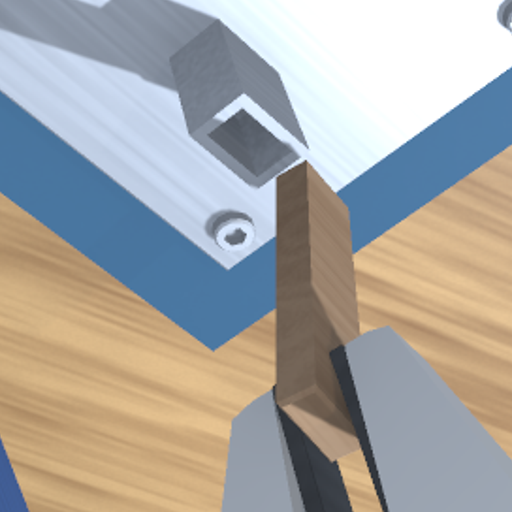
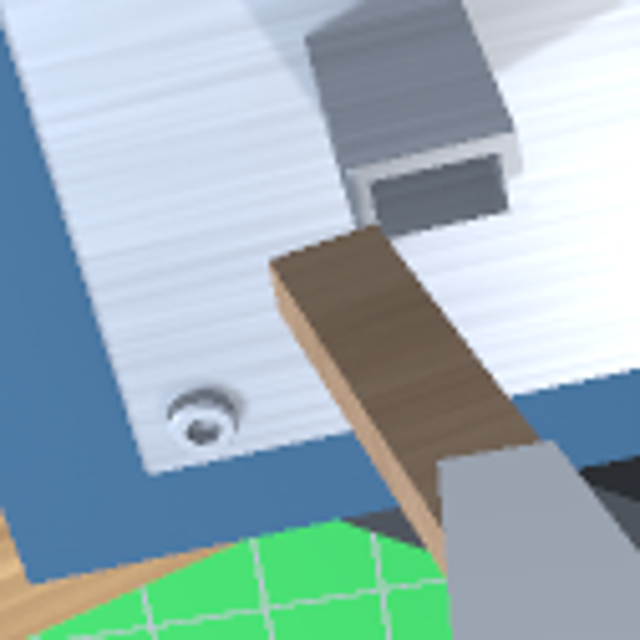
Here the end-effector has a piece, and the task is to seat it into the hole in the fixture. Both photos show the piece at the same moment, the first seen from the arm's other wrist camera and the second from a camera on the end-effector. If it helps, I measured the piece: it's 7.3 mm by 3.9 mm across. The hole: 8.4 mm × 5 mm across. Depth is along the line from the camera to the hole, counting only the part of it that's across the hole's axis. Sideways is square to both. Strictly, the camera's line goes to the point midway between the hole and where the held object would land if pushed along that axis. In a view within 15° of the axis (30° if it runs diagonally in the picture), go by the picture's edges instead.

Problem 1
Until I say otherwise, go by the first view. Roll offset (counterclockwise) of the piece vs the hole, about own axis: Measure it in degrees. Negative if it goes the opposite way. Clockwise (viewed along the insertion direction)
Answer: -3

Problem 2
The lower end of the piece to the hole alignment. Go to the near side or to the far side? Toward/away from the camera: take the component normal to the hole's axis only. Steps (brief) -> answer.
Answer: The first view: tip at x=312, y=190, hole at x=249, y=143
The second view: tip at x=324, y=264, hole at x=439, y=196
Let g be the gap along the axis, d the offset away from the first view's camera, and s the offset to the right in the first view
s ≈ 4.5 mm
In the first view it looks 6.5 mm out along the axis: 0.65 g + 0.76 d - 0.02 s = 6.5
In the second view it looks 1.8 mm out along the axis: 0.68 g - 0.37 d + 0.64 s = 1.8
Solving: g = 2.1 mm, d = 6.8 mm
Answer: Near side

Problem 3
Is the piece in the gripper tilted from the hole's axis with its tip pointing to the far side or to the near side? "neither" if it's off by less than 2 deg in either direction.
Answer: Far side
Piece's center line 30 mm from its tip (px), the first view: x=322, y=404
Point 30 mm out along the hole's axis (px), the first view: x=326, y=371
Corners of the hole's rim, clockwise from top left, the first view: x=206, y=135, x=242, y=107, x=292, y=151, x=257, y=177
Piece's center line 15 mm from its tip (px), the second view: x=425, y=409
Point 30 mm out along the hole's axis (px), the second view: x=582, y=597
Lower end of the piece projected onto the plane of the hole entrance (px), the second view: x=318, y=240
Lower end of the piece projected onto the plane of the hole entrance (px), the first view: x=306, y=177
